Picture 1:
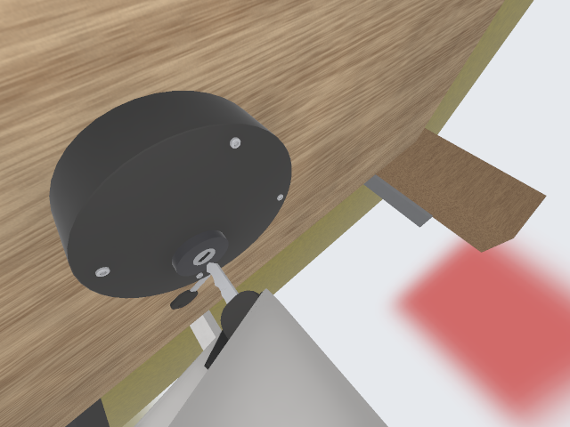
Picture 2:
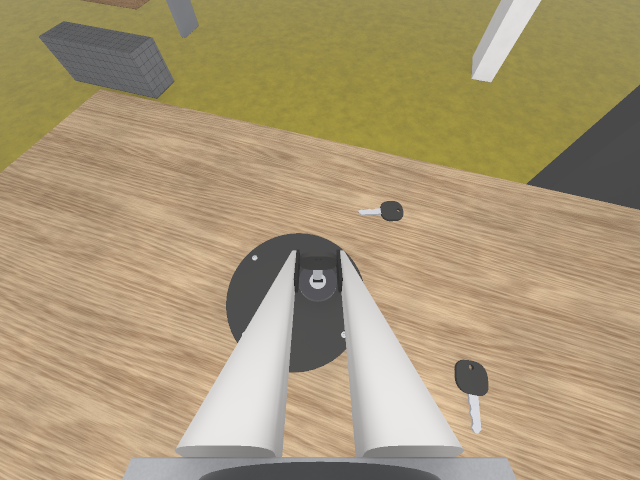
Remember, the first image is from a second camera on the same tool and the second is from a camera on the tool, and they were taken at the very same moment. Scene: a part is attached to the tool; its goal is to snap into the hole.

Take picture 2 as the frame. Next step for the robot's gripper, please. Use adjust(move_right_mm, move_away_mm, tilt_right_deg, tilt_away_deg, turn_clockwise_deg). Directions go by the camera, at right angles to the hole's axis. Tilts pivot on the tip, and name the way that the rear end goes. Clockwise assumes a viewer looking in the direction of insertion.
adjust(-0.1, 0.0, 0, 0, 0)
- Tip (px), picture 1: x=209, y=264
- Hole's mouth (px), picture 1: x=204, y=256
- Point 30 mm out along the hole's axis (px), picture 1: x=233, y=300
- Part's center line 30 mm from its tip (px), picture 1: x=239, y=309
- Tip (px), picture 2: x=317, y=278
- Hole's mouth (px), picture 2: x=317, y=280
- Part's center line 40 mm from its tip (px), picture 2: x=318, y=259
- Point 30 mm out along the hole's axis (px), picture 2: x=317, y=267
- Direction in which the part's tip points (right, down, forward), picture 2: [0.00, 0.46, 0.89]
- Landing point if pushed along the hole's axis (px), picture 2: x=317, y=280
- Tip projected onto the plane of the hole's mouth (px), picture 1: x=204, y=257
